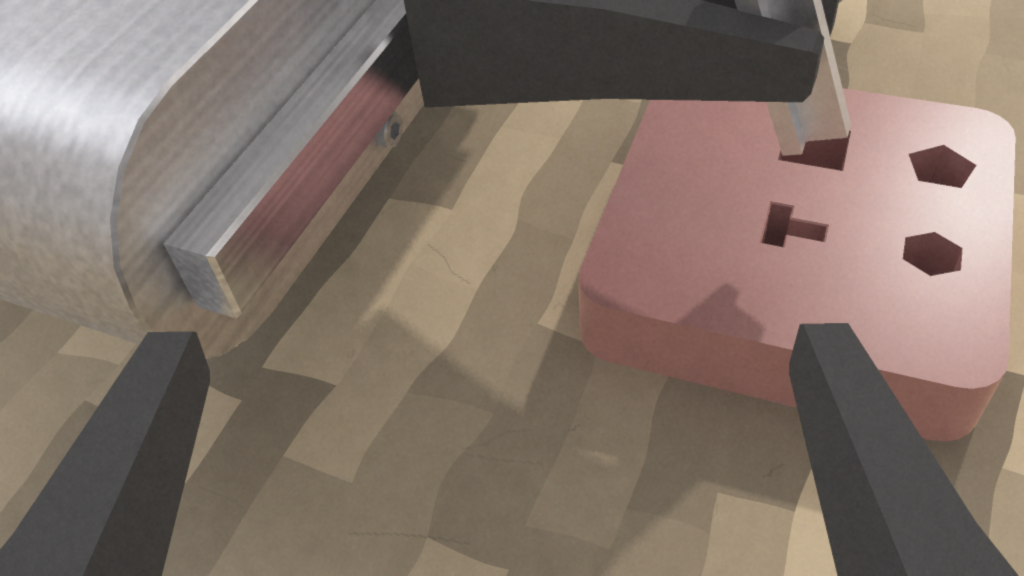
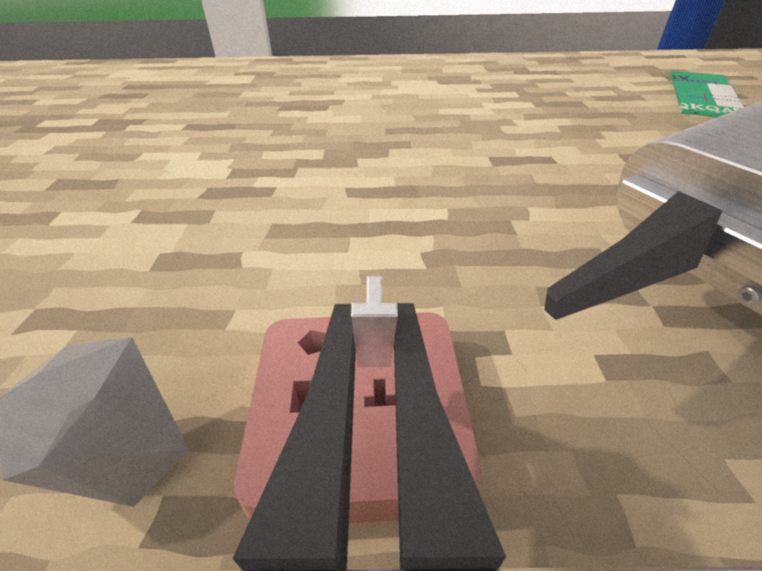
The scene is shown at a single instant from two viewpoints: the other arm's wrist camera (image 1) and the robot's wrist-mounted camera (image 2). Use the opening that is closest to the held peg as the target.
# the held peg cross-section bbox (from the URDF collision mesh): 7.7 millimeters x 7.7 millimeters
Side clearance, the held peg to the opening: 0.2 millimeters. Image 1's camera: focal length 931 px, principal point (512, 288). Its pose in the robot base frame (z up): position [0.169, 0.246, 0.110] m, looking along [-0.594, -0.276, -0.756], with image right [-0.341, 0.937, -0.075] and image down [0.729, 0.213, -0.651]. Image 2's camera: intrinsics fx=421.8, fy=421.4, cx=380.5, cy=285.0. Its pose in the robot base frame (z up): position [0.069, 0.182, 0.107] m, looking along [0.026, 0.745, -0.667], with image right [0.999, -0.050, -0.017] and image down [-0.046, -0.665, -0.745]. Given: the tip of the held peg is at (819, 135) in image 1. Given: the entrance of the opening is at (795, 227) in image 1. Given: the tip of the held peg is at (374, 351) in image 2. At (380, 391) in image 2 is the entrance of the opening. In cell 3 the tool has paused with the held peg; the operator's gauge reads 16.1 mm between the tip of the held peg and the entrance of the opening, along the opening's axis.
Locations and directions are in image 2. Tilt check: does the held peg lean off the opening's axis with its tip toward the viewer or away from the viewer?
Away

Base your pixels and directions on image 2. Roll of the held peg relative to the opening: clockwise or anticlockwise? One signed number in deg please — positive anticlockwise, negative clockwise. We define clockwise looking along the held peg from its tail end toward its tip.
-3

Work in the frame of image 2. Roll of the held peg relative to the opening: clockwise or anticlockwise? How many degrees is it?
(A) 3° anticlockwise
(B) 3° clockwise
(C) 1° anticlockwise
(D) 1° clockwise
B

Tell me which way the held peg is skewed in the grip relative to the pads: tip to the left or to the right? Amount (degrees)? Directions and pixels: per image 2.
2° left

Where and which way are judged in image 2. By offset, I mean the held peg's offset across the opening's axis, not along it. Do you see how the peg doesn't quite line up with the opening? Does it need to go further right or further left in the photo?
It needs to go further right.

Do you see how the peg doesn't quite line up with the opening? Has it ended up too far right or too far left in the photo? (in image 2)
It's ended up too far left.

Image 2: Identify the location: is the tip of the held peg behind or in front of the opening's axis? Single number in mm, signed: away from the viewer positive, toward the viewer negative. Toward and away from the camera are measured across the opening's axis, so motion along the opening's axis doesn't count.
+0.3
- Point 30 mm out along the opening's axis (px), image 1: (835, 49)
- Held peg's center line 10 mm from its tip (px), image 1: (801, 72)
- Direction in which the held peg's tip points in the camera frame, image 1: [0.41, 0.67, 0.61]
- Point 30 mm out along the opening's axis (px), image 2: (377, 311)
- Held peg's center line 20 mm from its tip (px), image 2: (374, 319)
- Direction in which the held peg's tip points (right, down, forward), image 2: [-0.01, 0.45, 0.89]
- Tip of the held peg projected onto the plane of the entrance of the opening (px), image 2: (375, 391)
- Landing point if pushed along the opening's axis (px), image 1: (799, 222)
